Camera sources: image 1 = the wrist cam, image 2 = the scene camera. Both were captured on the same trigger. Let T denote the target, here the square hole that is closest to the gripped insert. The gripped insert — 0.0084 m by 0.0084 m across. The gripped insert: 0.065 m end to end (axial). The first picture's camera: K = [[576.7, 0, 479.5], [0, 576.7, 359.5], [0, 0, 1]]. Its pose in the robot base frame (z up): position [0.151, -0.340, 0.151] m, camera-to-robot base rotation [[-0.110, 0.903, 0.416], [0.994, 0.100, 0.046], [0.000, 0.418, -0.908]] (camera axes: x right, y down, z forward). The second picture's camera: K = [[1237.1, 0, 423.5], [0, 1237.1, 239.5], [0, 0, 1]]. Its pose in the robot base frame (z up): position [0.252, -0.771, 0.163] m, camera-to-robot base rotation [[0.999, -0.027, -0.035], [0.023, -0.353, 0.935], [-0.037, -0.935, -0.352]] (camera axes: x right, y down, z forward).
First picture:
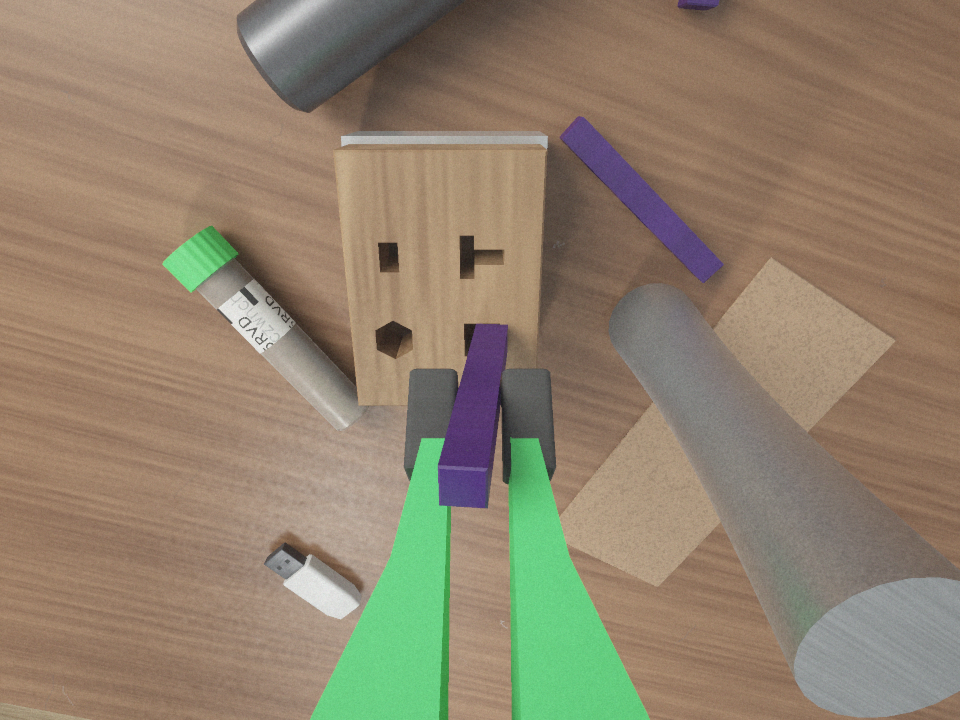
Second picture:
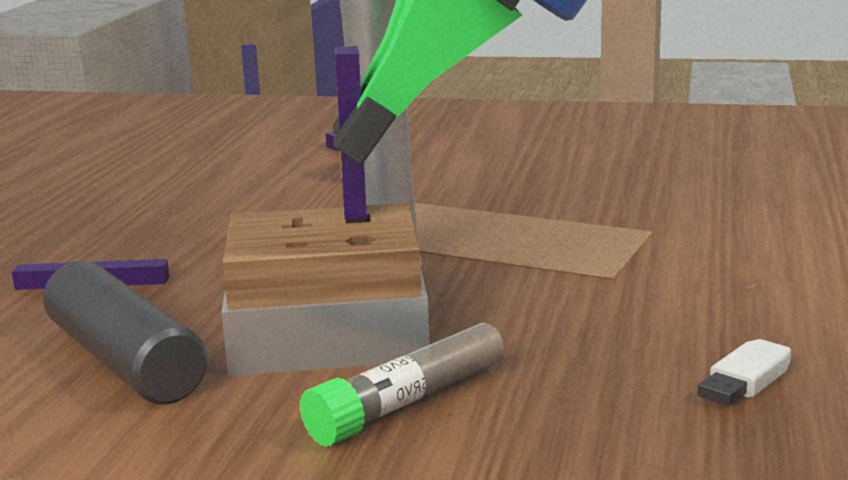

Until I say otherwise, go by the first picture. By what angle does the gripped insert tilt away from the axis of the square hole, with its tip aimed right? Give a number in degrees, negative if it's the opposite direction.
5
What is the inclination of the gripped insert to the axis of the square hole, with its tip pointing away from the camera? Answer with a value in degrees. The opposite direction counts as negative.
0
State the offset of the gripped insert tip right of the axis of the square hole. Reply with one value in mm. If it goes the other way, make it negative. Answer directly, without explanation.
2.7
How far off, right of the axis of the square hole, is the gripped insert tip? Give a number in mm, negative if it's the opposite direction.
2.7
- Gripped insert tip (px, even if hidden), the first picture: (492, 338)
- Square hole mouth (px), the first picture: (481, 340)
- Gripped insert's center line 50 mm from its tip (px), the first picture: (472, 439)
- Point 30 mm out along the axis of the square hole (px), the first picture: (482, 392)
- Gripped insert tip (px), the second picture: (355, 215)
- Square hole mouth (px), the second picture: (357, 218)
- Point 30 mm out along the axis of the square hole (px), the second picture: (353, 142)
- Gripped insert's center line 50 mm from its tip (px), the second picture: (348, 89)
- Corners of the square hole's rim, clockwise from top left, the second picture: (344, 215), (370, 213), (371, 222), (345, 223)
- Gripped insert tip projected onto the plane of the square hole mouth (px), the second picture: (355, 216)
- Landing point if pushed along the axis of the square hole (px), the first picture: (491, 337)
